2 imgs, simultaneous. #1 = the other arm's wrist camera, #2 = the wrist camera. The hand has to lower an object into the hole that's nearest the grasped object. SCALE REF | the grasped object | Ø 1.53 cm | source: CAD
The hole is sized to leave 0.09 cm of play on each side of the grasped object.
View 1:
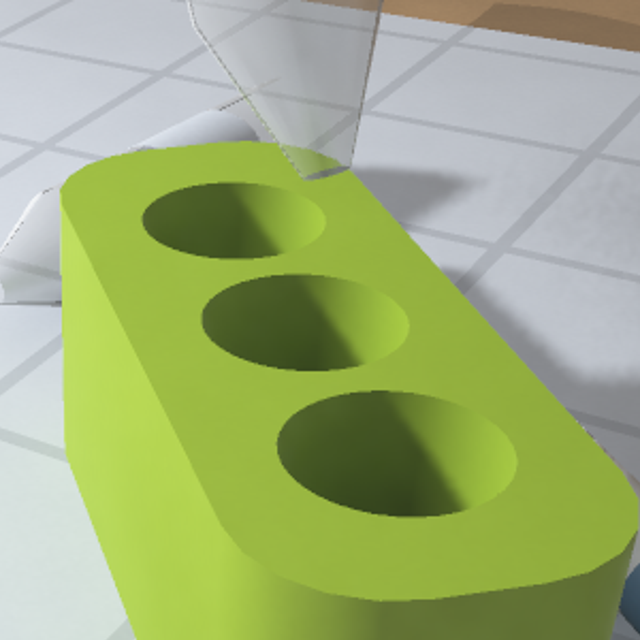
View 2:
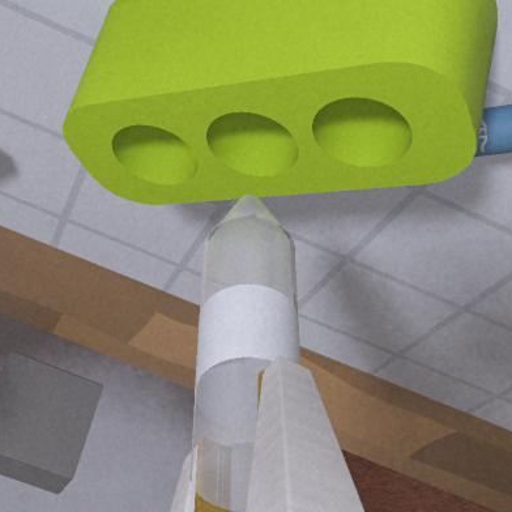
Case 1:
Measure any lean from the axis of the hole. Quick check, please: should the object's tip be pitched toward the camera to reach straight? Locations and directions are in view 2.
Yes
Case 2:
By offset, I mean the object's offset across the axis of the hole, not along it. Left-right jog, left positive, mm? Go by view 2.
2 mm
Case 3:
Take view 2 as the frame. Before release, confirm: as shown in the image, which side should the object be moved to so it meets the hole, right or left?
Left
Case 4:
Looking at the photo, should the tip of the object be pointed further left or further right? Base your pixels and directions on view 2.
It should be pointed further right.
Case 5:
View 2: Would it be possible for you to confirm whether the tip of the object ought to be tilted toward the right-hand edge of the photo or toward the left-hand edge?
It ought to be tilted toward the right-hand edge.
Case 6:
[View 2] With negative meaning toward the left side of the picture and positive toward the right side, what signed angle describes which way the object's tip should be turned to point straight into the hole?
+9.1°
